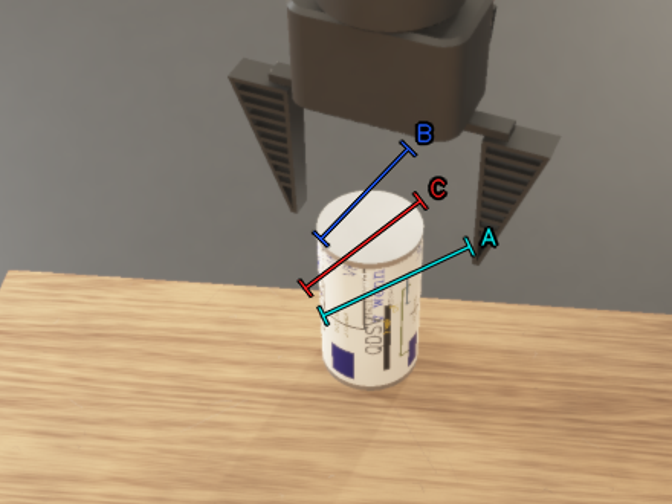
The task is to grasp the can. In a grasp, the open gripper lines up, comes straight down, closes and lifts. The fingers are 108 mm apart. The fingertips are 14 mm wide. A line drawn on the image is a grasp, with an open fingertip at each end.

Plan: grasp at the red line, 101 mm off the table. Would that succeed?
Yes.
